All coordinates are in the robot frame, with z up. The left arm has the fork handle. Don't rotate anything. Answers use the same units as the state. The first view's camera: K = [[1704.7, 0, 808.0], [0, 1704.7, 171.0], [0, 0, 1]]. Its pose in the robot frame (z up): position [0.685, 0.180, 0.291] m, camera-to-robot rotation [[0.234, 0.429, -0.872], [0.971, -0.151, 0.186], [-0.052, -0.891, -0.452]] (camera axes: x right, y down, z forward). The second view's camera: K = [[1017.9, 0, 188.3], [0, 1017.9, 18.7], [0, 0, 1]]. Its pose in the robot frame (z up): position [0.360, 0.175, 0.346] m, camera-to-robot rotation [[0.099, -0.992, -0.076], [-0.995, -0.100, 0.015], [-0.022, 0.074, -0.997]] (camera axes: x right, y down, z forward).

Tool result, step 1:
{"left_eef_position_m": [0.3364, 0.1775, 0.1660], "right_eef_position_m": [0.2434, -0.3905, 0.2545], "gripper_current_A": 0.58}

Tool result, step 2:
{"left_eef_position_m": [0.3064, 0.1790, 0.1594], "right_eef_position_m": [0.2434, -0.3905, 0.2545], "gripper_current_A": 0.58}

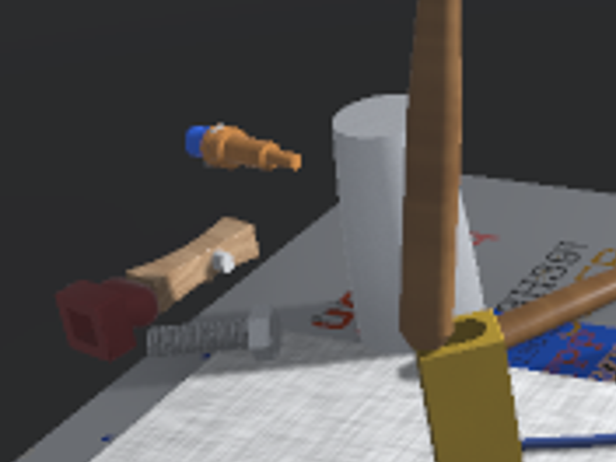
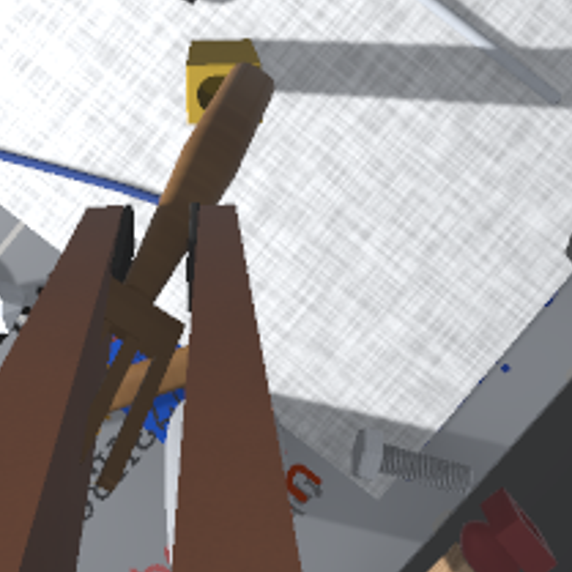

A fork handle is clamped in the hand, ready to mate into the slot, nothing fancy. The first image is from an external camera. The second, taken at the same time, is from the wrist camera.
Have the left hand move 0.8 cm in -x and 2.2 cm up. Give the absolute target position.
[0.2984, 0.1790, 0.1814]
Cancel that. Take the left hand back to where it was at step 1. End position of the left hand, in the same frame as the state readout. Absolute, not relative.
[0.3364, 0.1775, 0.1660]
